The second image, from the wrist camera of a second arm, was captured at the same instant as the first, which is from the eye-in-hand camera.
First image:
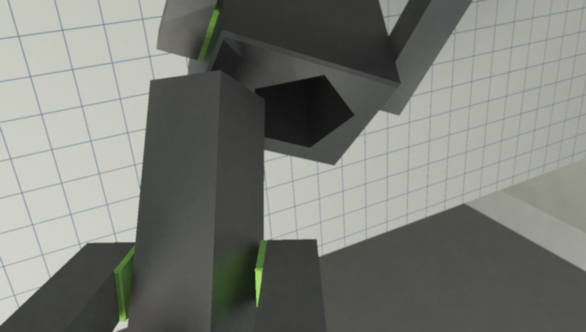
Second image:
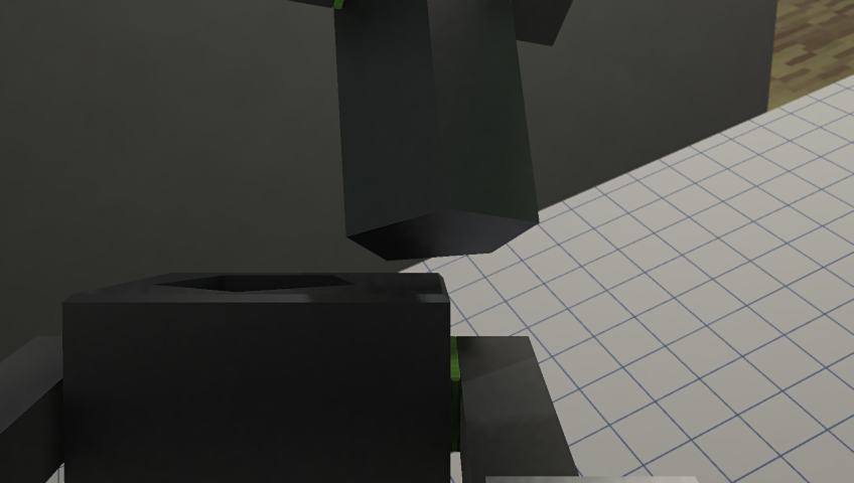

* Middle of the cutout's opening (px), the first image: (299, 113)
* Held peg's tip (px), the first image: (205, 98)
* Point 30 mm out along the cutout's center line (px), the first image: (305, 185)
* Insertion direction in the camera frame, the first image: [-0.06, -0.80, 0.60]
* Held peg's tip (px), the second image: (442, 238)
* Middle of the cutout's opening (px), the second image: (261, 281)
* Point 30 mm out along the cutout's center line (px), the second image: (260, 123)
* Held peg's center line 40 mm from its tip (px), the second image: (424, 43)
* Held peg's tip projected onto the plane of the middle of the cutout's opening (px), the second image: (442, 284)
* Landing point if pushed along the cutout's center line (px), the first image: (206, 78)

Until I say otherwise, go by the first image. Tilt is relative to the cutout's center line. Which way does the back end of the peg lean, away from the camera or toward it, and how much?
Away from the camera, 17 degrees.

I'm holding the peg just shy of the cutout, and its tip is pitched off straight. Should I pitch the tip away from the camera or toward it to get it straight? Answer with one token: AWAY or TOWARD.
AWAY

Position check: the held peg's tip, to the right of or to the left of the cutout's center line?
Left

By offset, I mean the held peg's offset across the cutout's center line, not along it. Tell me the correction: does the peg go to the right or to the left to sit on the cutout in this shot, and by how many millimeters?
To the right, 30.2 millimeters

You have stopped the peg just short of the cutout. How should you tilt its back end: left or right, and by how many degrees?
Right, 2°

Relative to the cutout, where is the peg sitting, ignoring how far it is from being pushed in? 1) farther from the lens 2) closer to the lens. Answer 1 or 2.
2

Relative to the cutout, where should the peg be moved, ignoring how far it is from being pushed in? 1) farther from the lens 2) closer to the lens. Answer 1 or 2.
1

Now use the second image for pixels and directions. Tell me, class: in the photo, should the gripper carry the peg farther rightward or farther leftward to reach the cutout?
It should carry it farther leftward.
